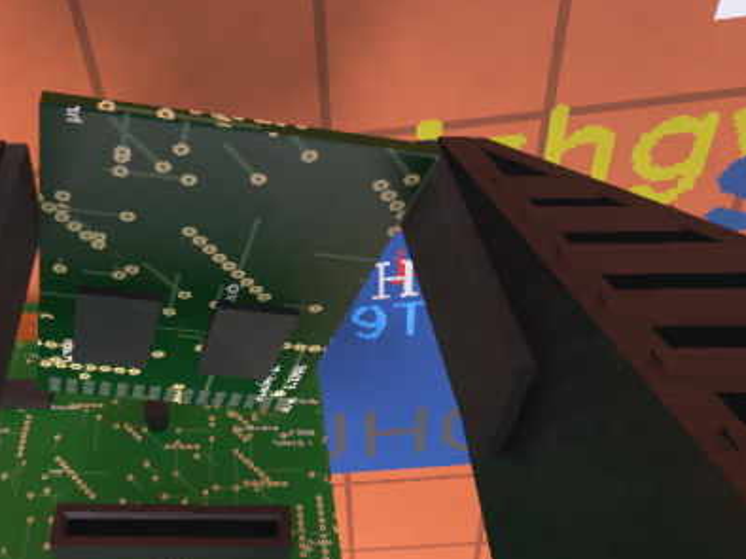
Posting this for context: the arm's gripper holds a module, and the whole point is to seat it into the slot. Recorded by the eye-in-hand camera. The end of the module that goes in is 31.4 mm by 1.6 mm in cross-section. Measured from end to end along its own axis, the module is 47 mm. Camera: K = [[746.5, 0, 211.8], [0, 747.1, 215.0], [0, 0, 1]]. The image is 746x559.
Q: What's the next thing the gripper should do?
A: Swing the module's tail end 9 deg left and 12 deg to the far side, pivoting on its tip. Then slide it straight in.
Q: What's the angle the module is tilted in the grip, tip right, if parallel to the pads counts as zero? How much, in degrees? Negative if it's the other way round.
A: -10
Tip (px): (166, 396)
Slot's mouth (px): (171, 525)
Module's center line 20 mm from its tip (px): (191, 311)
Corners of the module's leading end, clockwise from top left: (40, 379), (287, 400), (288, 412), (38, 391)
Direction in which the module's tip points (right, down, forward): [-0.18, 0.63, 0.76]
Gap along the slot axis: 32.0 mm
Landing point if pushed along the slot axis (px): (174, 525)
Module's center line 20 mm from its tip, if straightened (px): (158, 282)
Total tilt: 15 deg
